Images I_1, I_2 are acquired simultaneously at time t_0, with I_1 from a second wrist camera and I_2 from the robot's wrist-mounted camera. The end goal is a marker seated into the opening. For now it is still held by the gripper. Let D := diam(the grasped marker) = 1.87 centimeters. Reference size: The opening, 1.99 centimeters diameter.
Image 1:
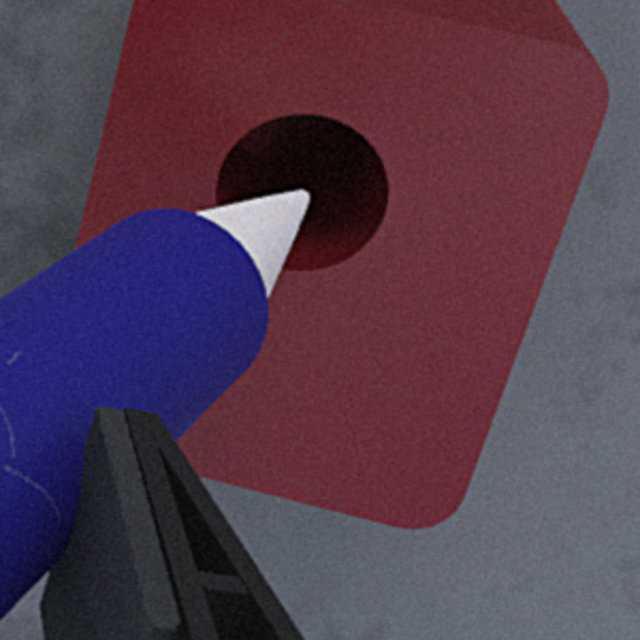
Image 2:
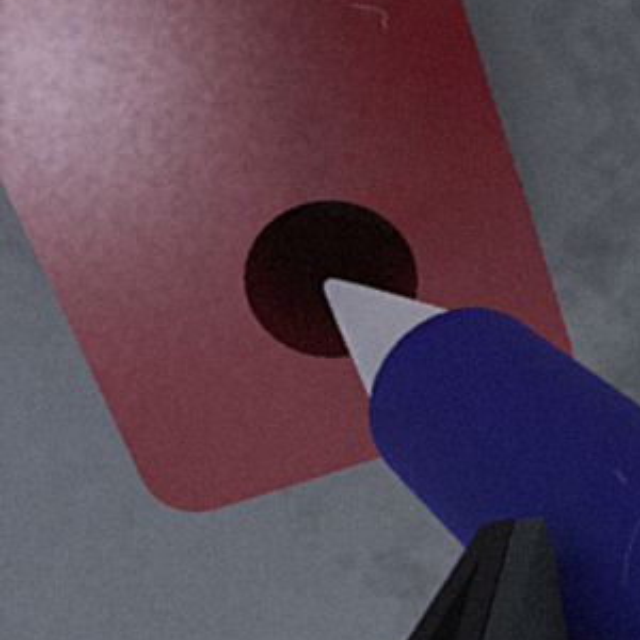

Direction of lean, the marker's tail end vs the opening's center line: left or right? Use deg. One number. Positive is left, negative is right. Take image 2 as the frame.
-17

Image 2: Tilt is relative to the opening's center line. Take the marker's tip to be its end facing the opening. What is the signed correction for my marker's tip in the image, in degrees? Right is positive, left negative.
17°

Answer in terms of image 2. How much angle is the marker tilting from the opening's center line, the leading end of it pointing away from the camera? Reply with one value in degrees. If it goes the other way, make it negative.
6

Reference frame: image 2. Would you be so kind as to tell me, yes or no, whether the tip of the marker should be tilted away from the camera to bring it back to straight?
No

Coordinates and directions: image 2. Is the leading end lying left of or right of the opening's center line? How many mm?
0.0 mm
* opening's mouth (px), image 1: (301, 194)
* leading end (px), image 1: (301, 198)
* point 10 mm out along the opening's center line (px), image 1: (302, 224)
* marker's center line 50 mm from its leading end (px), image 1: (143, 326)
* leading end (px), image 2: (331, 286)
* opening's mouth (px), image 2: (331, 280)
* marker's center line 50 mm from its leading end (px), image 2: (494, 427)
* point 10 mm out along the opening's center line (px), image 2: (330, 311)
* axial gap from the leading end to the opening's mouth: 1.7 mm
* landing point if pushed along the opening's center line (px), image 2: (332, 281)
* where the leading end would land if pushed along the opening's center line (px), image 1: (301, 193)

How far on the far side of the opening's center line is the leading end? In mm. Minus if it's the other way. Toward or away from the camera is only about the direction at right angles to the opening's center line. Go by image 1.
-0.1
